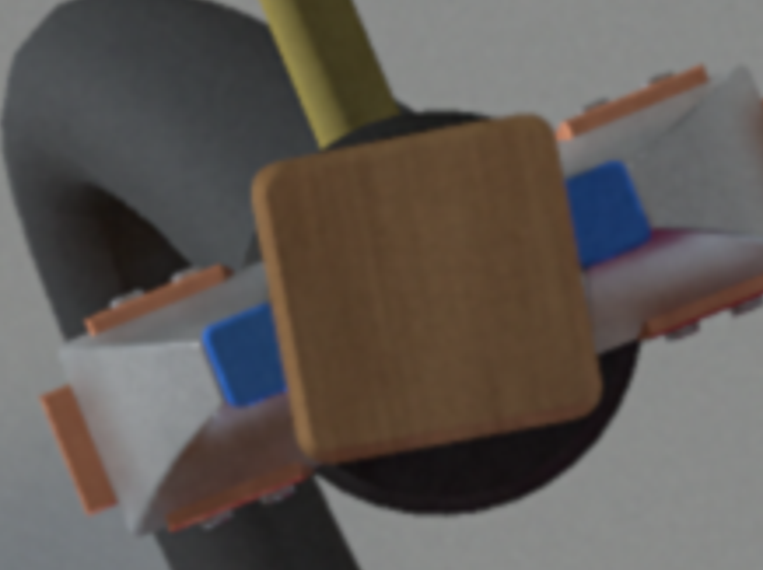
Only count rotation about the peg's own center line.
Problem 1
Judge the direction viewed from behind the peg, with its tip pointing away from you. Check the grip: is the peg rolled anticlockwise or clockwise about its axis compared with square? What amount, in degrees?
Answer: Anticlockwise, 11°
